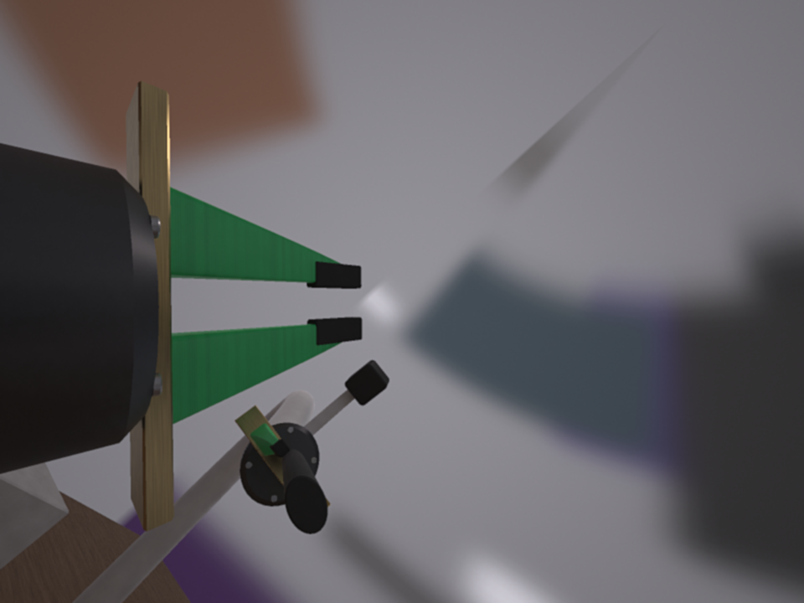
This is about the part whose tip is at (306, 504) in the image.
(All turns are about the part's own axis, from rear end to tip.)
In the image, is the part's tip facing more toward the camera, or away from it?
Toward
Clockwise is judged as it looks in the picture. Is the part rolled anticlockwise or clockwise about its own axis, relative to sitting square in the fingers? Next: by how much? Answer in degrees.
Clockwise, 9°
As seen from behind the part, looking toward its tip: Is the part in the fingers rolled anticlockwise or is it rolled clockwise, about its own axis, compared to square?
Anticlockwise
